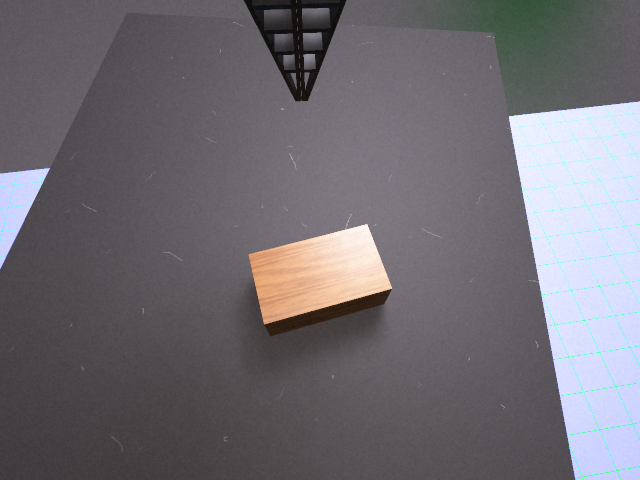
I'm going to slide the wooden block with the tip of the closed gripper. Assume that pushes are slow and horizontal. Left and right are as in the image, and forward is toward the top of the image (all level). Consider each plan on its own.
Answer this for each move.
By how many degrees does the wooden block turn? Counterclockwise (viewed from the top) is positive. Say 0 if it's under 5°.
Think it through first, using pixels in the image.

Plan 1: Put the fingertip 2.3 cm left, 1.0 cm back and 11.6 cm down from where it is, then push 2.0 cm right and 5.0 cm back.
Center of mass: (318, 280)
Path: (279, 217) to (303, 275)
Looking along the push, its line passes 0.9 cm right of the center of mass.
Pushing on the right turns it counterclockwise.
Answer: 6

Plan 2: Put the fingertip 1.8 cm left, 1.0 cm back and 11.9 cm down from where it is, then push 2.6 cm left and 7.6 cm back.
Center of mass: (318, 280)
Path: (285, 219) to (245, 310)
Looking along the push, its line passes 4.4 cm right of the center of mass.
Pushing on the right turns it counterclockwise.
Answer: 33

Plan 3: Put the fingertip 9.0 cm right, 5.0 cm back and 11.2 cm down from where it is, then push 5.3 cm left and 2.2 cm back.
Center of mass: (318, 280)
Path: (425, 261) to (356, 288)
Looking along the push, its line passes 1.7 cm left of the center of mass.
Pushing on the left turns it clockwise.
Answer: -14
